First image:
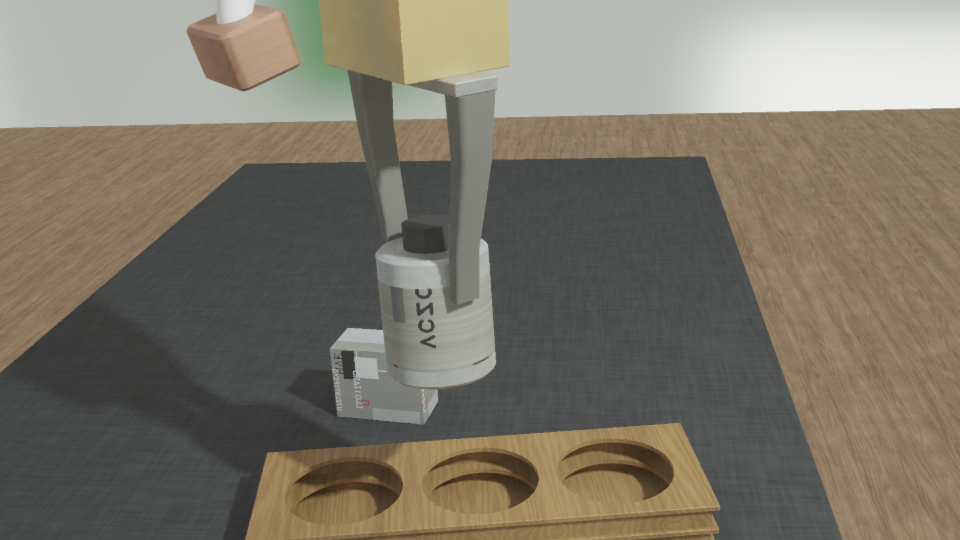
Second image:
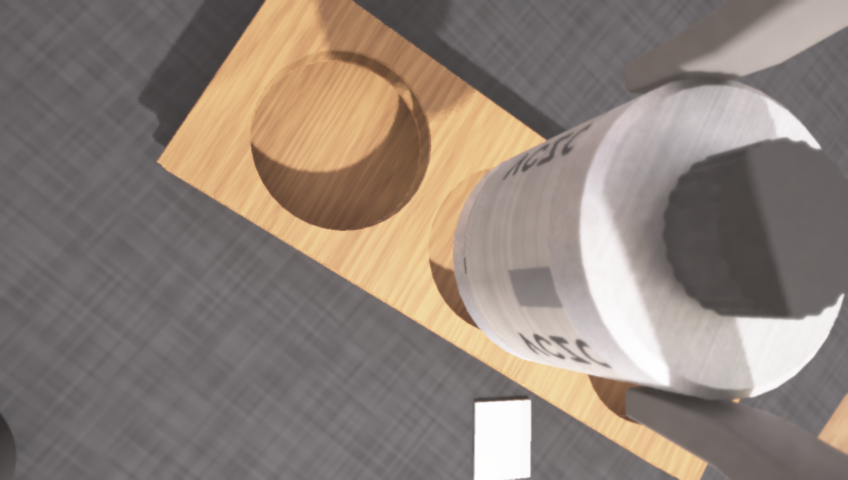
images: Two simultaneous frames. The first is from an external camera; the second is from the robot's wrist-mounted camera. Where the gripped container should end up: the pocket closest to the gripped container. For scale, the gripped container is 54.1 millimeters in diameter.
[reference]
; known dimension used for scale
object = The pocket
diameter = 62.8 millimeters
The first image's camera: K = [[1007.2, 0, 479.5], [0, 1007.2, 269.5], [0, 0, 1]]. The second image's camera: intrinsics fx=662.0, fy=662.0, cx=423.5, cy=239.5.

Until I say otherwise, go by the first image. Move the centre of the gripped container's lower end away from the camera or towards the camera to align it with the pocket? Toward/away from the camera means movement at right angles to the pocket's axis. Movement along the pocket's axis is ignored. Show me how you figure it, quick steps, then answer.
The first image: leading end at (441, 368), pocket at (480, 479)
The second image: leading end at (549, 256), pocket at (510, 249)
Let g be the gap along the axis, d the offset away from the first image's camera, and s the offset to the right in the first image
s ≈ -16.1 mm
In the first image it looks 54.8 mm out along the axis: 0.83 g + 0.55 d + 0.01 s = 54.8
In the second image it looks 1.2 mm across the axis (down is positive): -0.86 d + 0.5 s = 1.2
Solving: g = 73.3 mm, d = -10.8 mm
Final answer: Away

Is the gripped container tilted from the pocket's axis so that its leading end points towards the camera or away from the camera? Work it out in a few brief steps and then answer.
If it were straight, the gripped container would be seen about 63° from end-on
It's seen about 68° from end-on
Its back end leans 68 - 63 = 5° away from the camera, so its leading end points towards the camera
Final answer: Towards

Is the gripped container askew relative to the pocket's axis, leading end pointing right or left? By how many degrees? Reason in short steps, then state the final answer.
Leading end at (441, 368)
50 mm back along its center line: (433, 272)
If it were straight, that would be at (435, 275)
The difference has a component of 1.6 px left
At about 2.08 px/mm, that's 1.6 / 2.08 = 0.8 mm
Its back end leans asin(0.8 / 50) = 1° that way, so its leading end points right
Final answer: Right, 1°
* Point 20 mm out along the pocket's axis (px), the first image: (478, 446)
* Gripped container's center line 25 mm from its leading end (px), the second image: (603, 249)
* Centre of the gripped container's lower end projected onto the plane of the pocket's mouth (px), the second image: (460, 251)
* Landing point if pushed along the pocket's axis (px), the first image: (450, 492)

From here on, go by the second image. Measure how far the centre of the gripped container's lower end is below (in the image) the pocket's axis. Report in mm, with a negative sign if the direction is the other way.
1.4

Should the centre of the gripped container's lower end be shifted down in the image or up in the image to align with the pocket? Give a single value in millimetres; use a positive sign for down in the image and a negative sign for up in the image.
-1.4

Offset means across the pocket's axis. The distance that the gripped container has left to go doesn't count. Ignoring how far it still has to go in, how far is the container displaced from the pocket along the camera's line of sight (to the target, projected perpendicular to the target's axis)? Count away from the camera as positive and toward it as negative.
-19.4 mm
